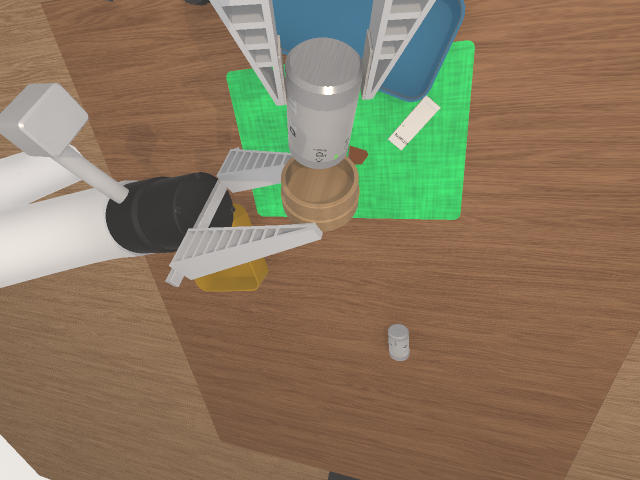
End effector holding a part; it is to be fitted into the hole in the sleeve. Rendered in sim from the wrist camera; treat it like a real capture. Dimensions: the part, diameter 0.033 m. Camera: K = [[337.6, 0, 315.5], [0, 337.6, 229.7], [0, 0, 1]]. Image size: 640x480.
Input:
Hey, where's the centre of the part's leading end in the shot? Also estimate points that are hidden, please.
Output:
[318, 146]
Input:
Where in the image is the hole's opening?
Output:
[319, 176]
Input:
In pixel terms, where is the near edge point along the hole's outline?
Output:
[320, 204]
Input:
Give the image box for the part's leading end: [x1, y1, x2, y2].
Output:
[292, 126, 343, 167]
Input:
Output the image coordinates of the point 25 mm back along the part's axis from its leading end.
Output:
[320, 113]
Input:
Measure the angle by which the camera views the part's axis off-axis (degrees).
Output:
39
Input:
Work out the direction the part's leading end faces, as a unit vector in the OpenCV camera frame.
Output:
[-0.04, 0.42, 0.91]
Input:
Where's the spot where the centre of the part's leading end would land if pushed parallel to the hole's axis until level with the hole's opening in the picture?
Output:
[318, 166]
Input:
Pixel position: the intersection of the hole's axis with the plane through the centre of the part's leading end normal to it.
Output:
[319, 156]
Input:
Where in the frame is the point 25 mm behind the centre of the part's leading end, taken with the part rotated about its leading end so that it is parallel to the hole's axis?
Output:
[317, 109]
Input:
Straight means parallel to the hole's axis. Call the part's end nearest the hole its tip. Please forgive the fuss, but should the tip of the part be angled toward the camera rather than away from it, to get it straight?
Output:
Yes
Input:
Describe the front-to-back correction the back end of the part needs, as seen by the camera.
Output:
Leaning away from the camera
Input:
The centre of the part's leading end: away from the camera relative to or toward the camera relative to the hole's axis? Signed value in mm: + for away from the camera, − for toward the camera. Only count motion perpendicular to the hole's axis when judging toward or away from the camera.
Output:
+7.3
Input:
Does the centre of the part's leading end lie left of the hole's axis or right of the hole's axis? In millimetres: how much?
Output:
0.3 mm left
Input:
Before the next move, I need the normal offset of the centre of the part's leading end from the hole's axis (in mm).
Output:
7.3
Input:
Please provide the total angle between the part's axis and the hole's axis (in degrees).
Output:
8
